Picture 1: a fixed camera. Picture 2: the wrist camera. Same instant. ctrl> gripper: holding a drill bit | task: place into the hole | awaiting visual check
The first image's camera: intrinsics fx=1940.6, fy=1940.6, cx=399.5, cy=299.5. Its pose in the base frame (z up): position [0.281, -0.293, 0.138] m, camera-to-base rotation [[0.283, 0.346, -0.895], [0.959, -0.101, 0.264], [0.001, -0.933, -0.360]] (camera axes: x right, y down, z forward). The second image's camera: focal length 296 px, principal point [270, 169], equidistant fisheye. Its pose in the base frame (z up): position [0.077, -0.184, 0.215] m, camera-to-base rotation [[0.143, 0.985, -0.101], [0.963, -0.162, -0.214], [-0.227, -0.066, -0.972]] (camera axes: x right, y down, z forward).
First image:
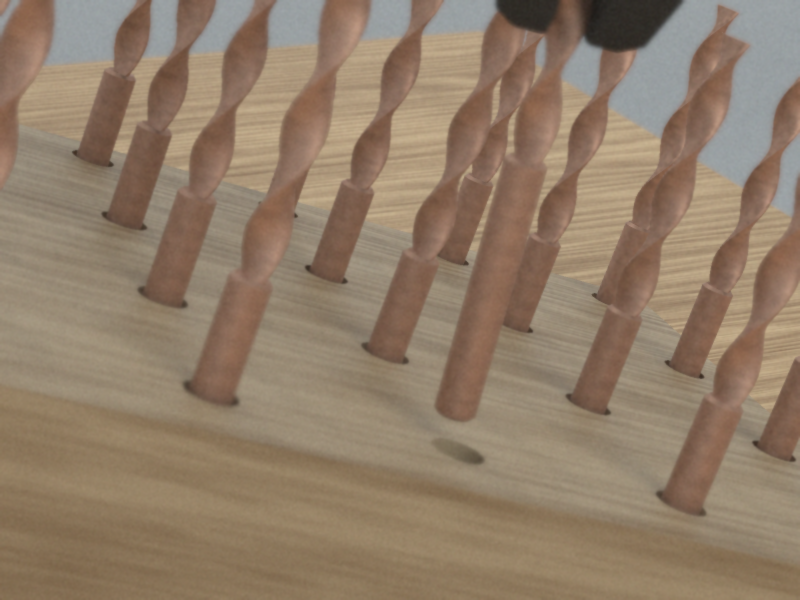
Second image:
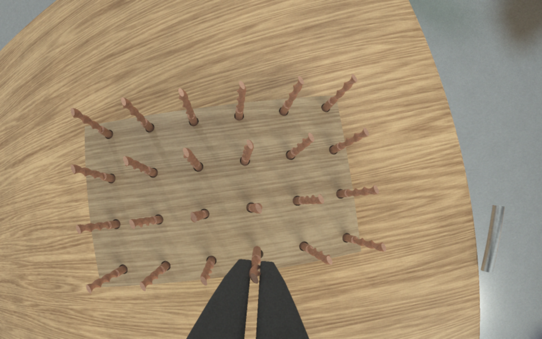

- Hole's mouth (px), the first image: [458, 451]
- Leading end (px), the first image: [453, 414]
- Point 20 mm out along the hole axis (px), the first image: [526, 276]
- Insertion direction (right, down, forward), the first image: [-0.34, 0.91, 0.24]
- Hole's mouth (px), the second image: [258, 254]
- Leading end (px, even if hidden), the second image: [257, 249]
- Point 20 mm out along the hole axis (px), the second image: [261, 260]
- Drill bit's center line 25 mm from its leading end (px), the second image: [256, 258]
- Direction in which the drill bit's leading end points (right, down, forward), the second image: [-0.03, 0.10, 0.99]
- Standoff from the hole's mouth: 3 mm
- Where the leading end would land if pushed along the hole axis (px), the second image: [256, 249]
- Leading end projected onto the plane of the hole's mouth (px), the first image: [444, 438]
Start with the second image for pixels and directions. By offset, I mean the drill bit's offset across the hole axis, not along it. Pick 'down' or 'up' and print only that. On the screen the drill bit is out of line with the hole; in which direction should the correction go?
down
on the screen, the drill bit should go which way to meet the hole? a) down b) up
a
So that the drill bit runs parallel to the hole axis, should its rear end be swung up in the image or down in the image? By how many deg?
1° up
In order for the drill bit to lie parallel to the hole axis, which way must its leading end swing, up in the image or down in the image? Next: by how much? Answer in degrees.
1° down
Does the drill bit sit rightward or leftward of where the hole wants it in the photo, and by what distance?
Leftward, 1 mm
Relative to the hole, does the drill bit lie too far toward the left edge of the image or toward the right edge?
It lies too far toward the left edge.
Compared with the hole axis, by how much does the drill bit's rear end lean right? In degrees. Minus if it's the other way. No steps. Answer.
-6
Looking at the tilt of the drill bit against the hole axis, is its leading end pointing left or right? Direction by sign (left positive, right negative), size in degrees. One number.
-6
